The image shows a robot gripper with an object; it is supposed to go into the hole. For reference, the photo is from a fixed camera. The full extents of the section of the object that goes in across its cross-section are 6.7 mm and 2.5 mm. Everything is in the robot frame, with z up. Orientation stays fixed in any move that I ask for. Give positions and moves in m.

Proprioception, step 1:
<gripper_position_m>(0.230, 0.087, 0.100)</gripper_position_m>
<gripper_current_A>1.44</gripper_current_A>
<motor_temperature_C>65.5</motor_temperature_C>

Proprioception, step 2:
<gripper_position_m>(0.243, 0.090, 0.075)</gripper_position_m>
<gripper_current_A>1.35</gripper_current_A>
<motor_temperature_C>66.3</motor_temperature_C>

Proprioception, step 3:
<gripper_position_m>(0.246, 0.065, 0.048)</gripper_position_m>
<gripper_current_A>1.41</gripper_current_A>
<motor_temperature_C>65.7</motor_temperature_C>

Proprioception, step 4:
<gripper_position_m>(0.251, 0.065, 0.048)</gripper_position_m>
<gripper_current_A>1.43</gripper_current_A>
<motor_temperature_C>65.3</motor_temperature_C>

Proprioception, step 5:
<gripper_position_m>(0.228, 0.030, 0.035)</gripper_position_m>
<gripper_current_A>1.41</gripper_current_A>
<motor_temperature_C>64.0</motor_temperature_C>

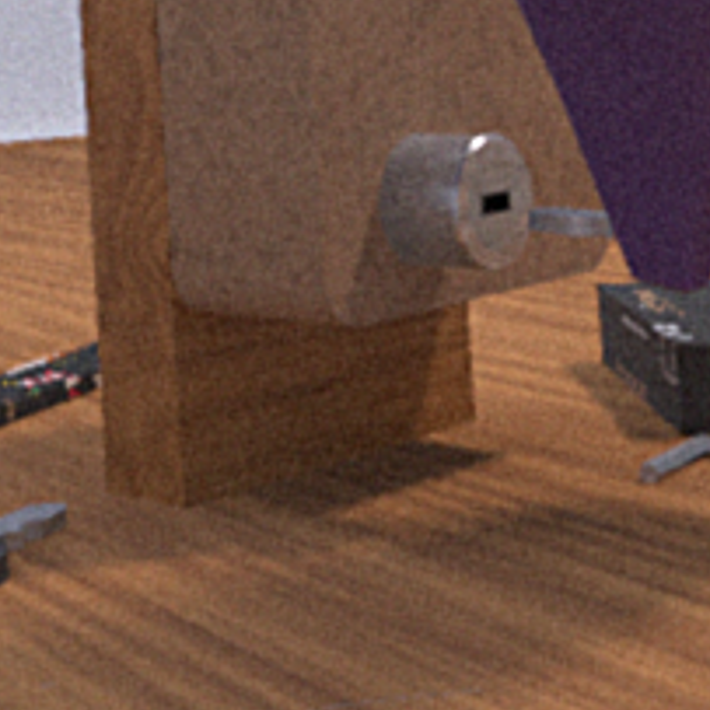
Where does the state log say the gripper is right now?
(0.228, 0.030, 0.035)

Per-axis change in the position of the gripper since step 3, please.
(-0.018, -0.035, -0.013)
